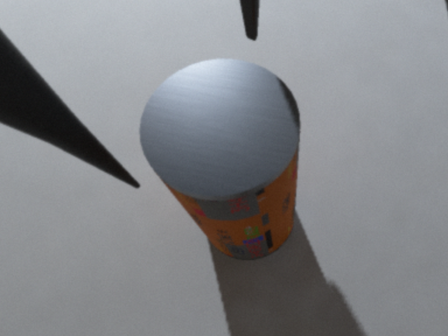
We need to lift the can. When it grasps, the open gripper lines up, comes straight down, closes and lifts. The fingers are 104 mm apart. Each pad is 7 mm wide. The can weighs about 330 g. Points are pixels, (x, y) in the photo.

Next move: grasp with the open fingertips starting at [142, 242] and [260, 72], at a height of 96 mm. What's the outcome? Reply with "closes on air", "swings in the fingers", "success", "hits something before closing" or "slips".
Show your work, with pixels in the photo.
Way in: clear.
The fingers overlap it by 26 mm from their tips.
Width at the pads: 64 mm
Once gripped, the pads press on it about 10° from head-on.
Weight: about 330 g
Center of mass: [239, 181], 10 mm horizontally from the middle of where it's gripped
The pads can hold that.
Answer: success
